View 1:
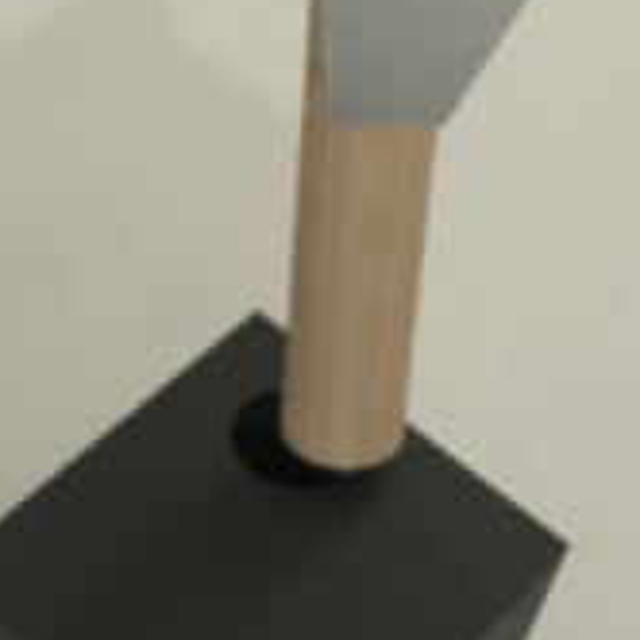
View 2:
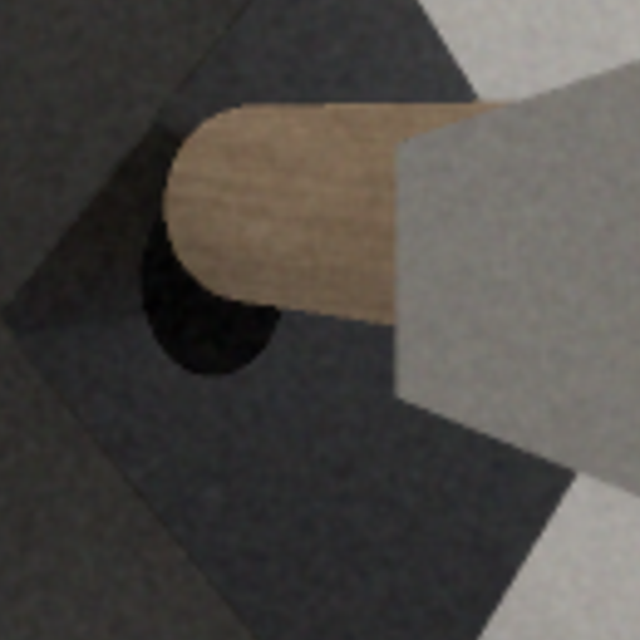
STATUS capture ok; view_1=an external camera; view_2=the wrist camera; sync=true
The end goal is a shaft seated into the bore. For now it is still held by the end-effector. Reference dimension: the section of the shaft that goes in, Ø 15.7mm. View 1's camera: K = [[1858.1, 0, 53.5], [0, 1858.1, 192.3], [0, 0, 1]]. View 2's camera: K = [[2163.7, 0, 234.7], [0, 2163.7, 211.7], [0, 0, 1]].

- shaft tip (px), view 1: (340, 440)
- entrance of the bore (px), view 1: (291, 438)
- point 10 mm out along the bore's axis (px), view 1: (302, 393)
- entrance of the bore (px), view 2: (215, 278)
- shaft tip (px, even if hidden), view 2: (242, 203)
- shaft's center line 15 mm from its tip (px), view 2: (333, 209)
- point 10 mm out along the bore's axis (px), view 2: (301, 279)
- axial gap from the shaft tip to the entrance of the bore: 1.7 mm
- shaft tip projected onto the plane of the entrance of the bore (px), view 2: (227, 203)
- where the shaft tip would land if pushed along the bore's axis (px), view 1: (338, 447)
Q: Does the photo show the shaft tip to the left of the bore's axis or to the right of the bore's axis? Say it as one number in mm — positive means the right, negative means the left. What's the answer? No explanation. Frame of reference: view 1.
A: 6.2
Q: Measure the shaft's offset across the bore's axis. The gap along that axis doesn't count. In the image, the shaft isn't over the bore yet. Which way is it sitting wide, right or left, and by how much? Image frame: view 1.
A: Right, 6.2 mm
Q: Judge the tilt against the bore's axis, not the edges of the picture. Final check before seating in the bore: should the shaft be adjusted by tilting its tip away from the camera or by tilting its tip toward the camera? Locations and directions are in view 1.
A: It should be adjusted by tilting its tip 14° away from the camera.
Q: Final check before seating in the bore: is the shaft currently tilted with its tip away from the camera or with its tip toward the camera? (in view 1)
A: It is tilted with its tip 14° toward the camera.
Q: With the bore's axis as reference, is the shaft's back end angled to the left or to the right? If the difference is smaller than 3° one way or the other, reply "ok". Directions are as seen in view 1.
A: left
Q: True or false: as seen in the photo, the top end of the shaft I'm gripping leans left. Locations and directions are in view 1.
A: True
